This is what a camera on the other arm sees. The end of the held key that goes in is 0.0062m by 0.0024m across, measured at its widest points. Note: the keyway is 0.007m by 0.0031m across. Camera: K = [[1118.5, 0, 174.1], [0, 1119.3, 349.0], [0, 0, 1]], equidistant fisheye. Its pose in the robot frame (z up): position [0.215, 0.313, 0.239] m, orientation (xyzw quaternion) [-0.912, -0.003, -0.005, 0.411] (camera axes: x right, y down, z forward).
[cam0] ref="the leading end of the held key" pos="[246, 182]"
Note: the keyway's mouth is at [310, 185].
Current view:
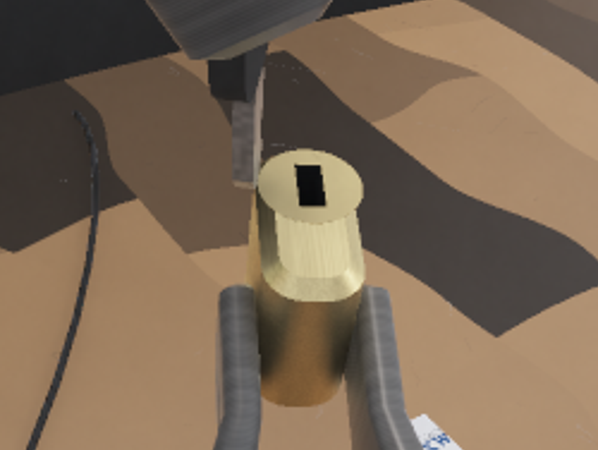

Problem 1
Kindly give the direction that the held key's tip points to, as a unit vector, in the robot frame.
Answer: [0.04, 0.18, -0.98]
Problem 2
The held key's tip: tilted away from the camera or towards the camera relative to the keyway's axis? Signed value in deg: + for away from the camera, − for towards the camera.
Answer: 0
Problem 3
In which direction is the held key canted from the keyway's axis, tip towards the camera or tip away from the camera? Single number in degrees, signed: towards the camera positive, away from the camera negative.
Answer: 0
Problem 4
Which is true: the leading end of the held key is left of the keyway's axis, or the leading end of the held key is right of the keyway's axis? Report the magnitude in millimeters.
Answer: left, 7.3 mm
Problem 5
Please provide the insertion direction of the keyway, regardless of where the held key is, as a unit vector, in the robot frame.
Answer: [0.00, 0.19, -0.98]
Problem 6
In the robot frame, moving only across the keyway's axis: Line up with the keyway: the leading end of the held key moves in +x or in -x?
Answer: +x
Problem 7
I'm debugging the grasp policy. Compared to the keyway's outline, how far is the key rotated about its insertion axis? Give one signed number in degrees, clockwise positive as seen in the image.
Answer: 13°
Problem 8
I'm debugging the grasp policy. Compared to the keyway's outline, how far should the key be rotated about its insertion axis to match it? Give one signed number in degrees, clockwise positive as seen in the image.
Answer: -13°
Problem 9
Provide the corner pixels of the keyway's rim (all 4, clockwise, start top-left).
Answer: [294, 164], [320, 165], [326, 207], [299, 206]
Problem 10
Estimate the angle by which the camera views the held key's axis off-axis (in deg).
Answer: 47°
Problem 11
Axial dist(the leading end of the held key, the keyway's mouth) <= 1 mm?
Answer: yes
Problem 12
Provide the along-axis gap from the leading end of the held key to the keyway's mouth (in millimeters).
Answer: 0.2 mm
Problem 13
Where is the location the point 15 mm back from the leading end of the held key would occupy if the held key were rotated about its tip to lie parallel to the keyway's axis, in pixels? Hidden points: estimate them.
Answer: [254, 79]
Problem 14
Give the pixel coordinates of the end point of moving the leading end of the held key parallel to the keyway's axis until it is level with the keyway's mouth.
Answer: [246, 183]
